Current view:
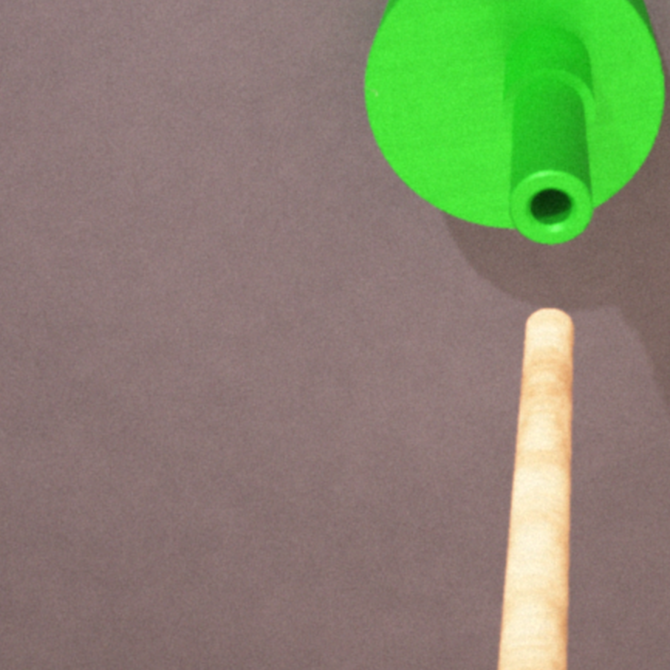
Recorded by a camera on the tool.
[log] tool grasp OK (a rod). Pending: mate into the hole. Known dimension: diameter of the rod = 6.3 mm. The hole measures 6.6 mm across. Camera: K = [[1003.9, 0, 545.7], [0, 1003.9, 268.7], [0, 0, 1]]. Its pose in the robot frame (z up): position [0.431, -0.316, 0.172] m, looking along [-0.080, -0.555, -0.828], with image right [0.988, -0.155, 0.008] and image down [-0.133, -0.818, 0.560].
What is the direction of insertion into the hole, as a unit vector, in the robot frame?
[0.00, 0.00, -1.00]
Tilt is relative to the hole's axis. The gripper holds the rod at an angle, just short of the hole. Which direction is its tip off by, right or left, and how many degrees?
Right, 2 degrees
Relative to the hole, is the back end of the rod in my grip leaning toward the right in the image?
No
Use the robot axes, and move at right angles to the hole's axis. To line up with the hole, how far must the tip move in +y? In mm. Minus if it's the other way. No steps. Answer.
+4.0
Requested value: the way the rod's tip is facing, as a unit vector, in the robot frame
[0.04, 0.01, -1.00]
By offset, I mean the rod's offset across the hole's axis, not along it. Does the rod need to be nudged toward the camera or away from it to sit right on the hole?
Toward it
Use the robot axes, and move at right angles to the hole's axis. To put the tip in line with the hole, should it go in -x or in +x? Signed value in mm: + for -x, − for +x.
-1.1
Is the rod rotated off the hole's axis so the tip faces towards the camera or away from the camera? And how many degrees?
Towards, 1 degree
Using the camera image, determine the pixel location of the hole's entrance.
[551, 209]
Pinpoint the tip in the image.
[549, 327]
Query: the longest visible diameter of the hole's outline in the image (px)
42 px
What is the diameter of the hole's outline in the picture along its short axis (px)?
36 px
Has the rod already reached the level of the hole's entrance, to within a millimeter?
No
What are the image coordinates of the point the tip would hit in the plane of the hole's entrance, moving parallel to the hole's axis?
[548, 232]
